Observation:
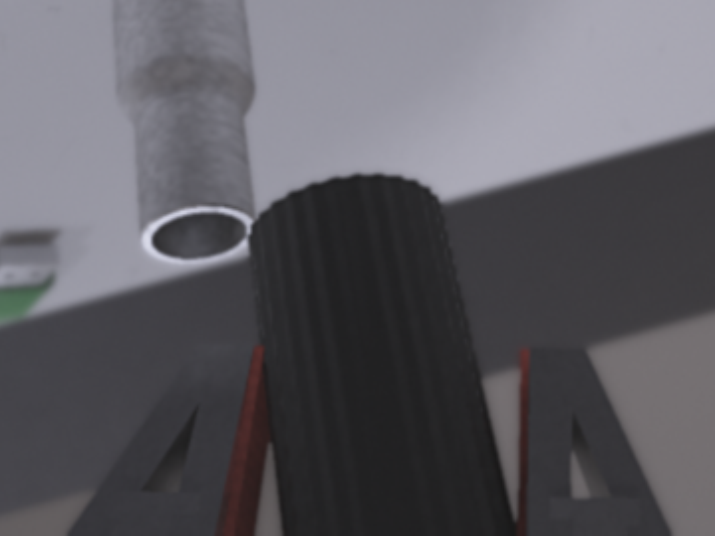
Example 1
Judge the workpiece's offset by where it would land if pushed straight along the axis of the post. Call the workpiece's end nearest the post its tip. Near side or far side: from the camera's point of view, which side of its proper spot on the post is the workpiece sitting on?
Near side

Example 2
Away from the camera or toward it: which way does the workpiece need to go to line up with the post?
away

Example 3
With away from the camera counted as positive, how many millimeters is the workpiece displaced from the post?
-10.1 mm

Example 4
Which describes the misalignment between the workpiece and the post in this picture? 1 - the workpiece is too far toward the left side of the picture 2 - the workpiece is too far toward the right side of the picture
2

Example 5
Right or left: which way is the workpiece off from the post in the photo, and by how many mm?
Right, 13.2 mm

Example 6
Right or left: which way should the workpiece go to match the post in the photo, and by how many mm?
Left, 13.2 mm
